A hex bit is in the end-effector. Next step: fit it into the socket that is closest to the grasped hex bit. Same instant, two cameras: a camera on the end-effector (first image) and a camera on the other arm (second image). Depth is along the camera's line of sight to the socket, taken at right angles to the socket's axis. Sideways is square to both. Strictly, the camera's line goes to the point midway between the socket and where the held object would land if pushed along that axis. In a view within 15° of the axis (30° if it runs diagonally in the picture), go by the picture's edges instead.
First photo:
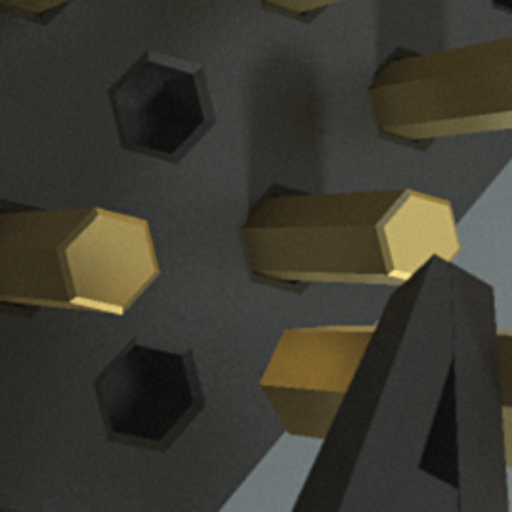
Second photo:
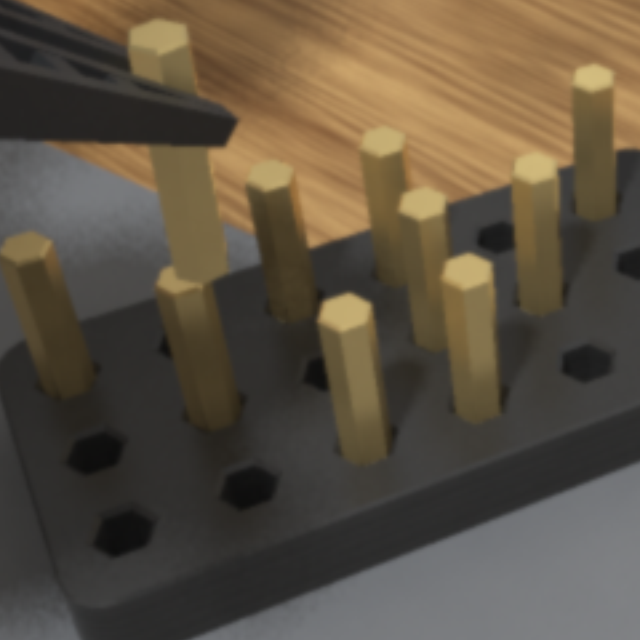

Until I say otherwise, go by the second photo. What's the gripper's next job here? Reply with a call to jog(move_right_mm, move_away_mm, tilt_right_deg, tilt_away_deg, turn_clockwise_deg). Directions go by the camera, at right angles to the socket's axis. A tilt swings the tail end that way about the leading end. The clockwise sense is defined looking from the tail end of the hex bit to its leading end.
jog(-1.1, -4.2, -2, -1, 16)
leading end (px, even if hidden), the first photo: [310, 379]
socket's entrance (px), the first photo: [150, 393]
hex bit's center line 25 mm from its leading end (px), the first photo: [489, 393]
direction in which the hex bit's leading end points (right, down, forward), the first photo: [-0.51, 0.17, 0.84]
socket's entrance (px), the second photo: [247, 483]
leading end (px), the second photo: [202, 268]
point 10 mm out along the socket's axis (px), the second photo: [236, 439]
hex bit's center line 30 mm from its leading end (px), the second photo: [167, 88]
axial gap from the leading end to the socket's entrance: 40 mm
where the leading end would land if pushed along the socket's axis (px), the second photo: [249, 462]
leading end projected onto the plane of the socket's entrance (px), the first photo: [132, 349]
